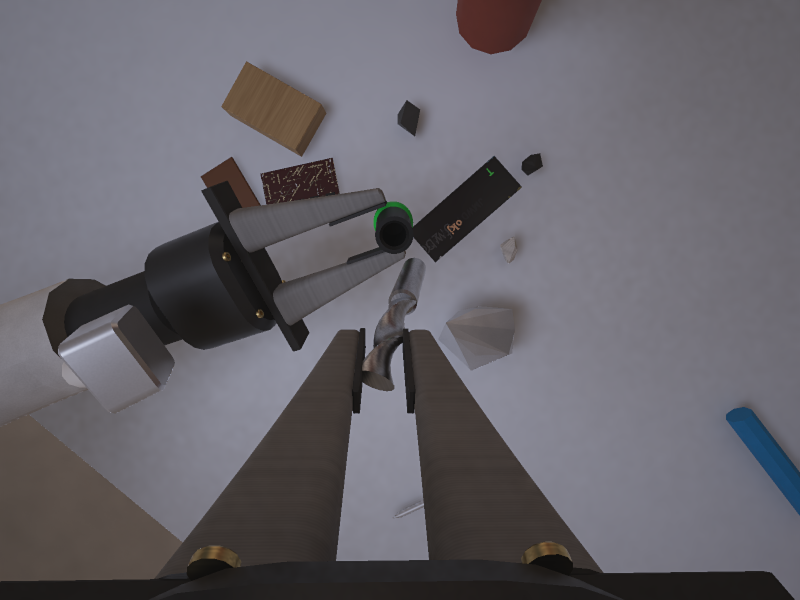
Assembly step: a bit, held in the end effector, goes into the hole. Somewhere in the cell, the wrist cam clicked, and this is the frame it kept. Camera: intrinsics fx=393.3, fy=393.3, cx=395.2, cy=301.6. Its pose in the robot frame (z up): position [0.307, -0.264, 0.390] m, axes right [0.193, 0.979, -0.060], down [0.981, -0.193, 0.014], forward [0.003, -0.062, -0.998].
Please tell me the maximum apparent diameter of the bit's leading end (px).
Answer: 19 px

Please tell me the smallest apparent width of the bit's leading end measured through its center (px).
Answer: 17 px

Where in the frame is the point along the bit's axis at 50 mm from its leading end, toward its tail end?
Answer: (398, 314)

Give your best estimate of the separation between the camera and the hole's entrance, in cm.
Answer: 18.5 cm

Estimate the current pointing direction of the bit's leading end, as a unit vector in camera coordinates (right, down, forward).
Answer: [0.16, -0.41, 0.90]

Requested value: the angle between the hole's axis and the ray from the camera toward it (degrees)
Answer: 15 degrees

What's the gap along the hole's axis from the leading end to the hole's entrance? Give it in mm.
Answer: Unclear when looking along the axis: about 1 to 21 mm. A look from the side would settle it.

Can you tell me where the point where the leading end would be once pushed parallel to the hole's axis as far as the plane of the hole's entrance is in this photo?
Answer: (414, 265)

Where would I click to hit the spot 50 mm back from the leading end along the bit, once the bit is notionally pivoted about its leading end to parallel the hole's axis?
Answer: (424, 315)

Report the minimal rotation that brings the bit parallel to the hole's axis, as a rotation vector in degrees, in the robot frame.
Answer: [-9, 2, 4]

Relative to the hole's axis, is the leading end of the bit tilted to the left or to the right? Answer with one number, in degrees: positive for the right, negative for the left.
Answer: 10

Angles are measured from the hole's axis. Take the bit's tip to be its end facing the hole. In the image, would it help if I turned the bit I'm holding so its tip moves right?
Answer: No

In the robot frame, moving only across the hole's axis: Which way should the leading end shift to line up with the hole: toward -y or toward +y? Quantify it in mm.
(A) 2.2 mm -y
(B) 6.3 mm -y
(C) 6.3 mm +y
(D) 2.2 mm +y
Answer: B

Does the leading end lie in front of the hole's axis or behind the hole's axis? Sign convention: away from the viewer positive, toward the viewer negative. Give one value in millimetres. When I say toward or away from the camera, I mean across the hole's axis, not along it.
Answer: 16.0

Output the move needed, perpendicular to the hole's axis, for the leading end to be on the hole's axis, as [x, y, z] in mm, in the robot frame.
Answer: [-15.0, -6.3, 6.6]

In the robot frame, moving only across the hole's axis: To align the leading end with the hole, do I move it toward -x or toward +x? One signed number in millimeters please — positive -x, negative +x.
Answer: 15.0
